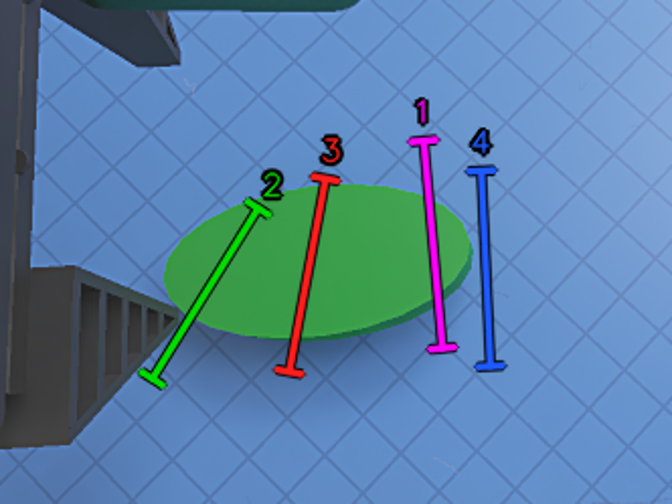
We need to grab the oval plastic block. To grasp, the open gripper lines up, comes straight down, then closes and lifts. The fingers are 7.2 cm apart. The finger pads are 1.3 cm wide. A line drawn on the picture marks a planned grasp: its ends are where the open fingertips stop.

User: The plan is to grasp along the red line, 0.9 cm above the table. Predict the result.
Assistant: It's held firmly, and lifts cleanly.
